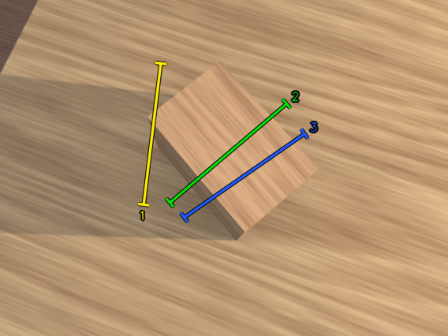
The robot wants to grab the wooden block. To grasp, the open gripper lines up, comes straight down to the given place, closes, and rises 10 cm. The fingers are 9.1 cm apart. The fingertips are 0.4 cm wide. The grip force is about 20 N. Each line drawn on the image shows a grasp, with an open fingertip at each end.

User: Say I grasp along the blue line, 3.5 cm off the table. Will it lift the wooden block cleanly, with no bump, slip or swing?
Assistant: Yes.
